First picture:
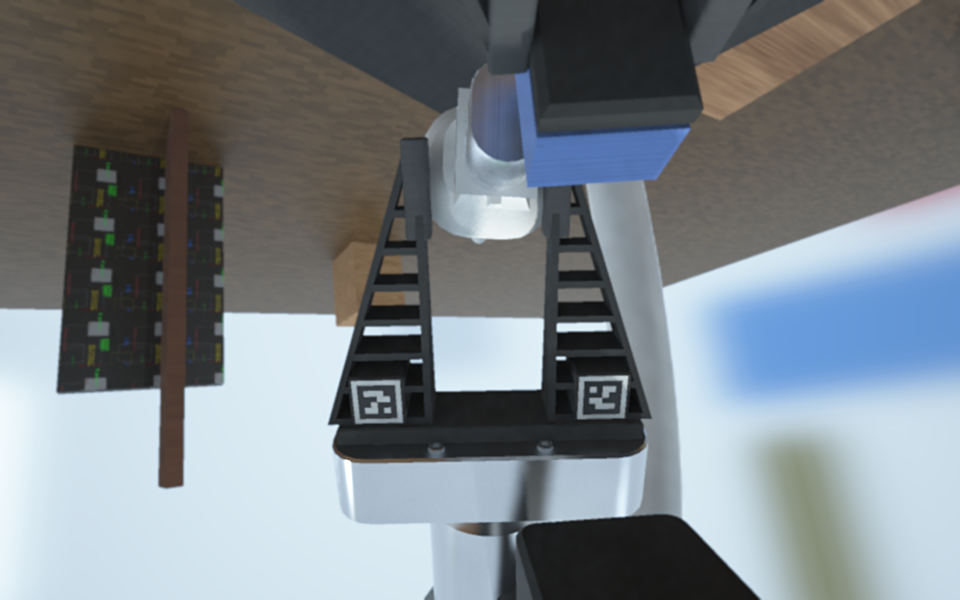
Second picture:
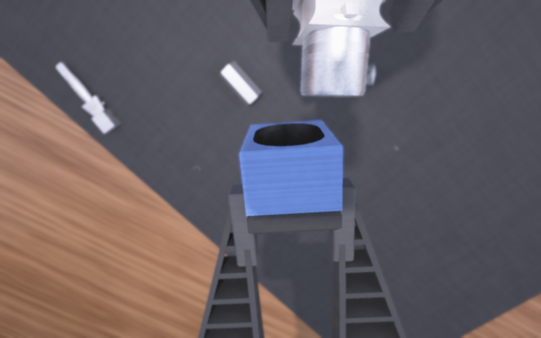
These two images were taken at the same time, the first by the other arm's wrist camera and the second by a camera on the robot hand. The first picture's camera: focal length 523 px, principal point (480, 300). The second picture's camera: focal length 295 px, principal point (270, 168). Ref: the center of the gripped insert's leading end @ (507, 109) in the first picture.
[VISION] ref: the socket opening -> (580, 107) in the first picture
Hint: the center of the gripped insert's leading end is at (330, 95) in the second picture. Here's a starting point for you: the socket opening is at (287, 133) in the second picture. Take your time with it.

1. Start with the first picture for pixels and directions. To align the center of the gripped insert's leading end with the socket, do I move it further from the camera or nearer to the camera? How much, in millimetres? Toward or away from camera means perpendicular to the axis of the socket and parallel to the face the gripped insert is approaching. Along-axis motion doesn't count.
3 mm nearer

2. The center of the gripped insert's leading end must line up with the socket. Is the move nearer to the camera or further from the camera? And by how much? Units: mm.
3 mm nearer

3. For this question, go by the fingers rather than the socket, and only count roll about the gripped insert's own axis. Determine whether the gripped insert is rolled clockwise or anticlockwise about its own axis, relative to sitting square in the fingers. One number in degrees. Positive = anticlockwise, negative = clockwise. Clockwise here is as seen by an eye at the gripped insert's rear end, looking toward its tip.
2.5

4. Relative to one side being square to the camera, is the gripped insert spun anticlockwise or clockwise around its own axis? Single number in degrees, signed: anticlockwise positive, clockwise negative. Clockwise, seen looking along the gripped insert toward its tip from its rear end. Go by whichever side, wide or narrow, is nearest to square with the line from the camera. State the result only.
-14.5

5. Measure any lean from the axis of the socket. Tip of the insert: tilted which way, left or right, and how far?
6.7° to the right

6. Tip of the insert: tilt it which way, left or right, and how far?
6.7° to the left

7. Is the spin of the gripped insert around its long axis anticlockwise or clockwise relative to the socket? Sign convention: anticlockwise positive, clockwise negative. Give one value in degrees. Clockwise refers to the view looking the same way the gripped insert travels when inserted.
5.3

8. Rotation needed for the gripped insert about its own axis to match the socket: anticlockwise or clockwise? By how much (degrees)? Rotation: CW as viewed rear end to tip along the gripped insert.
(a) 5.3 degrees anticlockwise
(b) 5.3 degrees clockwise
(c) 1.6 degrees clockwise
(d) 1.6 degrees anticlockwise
b

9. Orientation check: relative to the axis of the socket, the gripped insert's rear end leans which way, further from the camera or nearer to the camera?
Further

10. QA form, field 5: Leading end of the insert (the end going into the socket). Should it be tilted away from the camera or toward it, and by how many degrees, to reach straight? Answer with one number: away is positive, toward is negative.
5.1°

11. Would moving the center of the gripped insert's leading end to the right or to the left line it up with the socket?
Right

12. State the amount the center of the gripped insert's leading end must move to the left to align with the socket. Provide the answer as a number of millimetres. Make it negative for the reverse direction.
-16
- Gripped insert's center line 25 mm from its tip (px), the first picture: (494, 153)
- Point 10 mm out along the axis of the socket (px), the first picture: (572, 133)
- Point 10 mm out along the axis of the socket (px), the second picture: (286, 101)
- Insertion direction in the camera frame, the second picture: [0.07, 0.94, 0.34]
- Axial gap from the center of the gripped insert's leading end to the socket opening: 10 mm
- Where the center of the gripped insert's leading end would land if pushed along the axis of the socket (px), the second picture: (330, 125)
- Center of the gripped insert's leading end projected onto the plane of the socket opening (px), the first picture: (509, 82)
